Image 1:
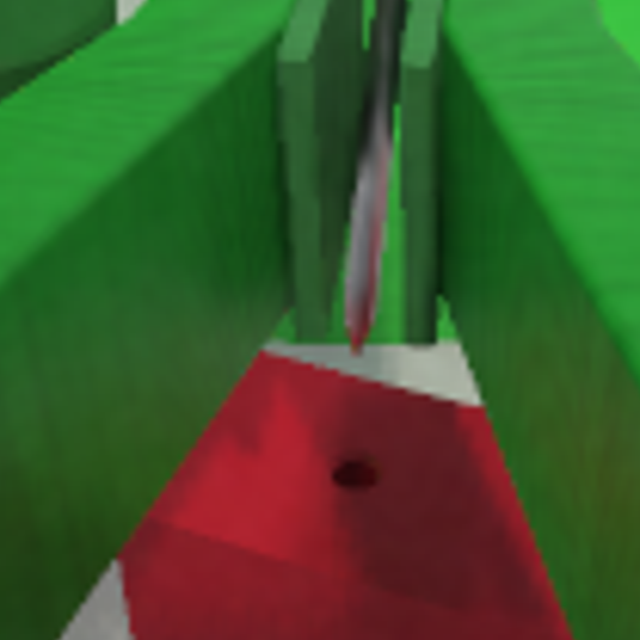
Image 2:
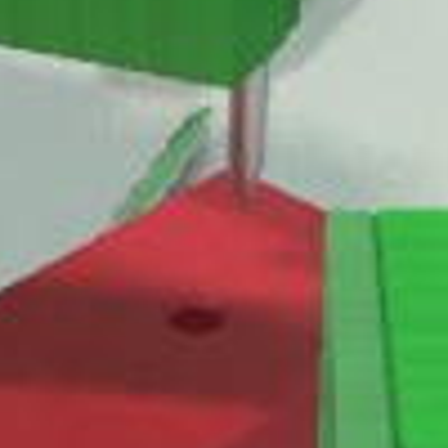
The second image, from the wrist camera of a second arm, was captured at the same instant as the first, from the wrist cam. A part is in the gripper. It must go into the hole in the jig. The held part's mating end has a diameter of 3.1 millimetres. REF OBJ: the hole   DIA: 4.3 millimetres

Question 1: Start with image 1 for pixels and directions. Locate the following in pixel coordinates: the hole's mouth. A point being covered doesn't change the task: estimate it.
(355, 470)
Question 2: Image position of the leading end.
(356, 354)
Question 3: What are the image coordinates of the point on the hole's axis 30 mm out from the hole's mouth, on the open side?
(350, 201)
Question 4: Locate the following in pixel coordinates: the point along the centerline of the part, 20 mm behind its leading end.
(374, 163)
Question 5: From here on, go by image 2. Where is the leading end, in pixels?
(243, 208)
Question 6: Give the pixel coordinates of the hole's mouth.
(195, 313)
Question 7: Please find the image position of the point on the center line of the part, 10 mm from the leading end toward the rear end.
(249, 101)
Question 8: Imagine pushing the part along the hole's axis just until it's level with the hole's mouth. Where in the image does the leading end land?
(241, 325)
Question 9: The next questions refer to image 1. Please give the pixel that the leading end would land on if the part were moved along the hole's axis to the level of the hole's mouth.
(357, 443)
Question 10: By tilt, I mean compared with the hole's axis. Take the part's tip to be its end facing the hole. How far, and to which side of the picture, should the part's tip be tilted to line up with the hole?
5° to the right
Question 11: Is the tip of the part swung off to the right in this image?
No.
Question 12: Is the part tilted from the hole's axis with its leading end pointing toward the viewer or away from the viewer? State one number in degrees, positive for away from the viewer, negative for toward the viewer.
-3
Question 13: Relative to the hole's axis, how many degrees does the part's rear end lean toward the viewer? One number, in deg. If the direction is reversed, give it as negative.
-3
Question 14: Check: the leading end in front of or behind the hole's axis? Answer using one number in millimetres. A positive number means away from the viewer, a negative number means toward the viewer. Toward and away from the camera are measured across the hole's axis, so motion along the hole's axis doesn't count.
4.0
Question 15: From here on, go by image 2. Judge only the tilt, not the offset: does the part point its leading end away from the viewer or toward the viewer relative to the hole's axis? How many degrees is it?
6 deg away
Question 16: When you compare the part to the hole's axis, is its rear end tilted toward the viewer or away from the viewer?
Toward
